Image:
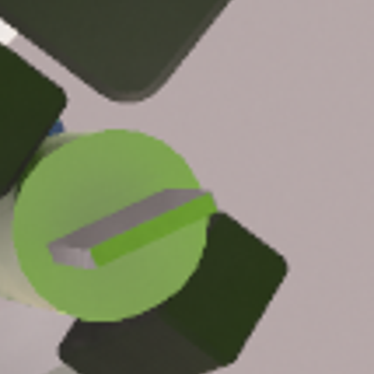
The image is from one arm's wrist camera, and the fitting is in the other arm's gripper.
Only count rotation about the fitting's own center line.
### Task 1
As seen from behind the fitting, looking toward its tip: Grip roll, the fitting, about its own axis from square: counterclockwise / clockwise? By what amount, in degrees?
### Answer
Counterclockwise, 29 deg
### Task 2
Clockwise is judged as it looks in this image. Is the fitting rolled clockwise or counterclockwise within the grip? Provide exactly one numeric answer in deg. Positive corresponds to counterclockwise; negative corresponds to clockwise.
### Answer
-29
